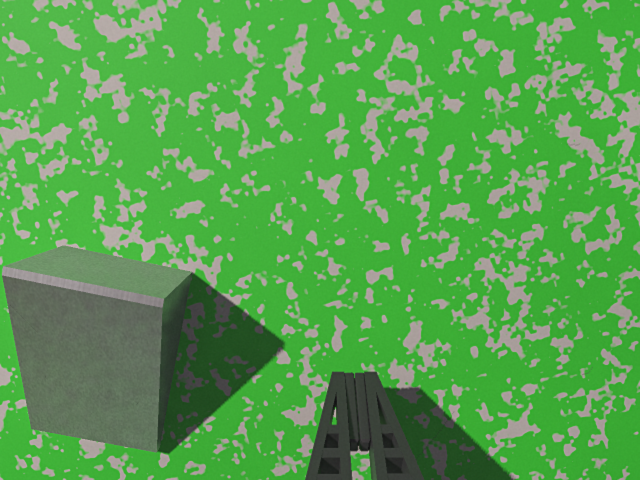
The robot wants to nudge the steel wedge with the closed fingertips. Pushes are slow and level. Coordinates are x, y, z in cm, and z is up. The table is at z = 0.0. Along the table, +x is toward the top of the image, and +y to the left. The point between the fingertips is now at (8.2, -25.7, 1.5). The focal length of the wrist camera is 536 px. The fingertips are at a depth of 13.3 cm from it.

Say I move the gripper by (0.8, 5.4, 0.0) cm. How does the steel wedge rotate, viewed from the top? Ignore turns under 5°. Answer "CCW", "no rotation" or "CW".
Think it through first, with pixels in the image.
The push goes from (353, 377) to (131, 346).
In the image, it goes mostly left.
The center of mass is at (103, 337). Projected to the push's height, it's at (95, 343).
The push's line passes through the center of mass.
Pushing left, through the center of mass, slides it with almost no turn.
Answer: no rotation

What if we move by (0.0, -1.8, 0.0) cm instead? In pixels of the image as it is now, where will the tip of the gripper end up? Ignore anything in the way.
(427, 376)
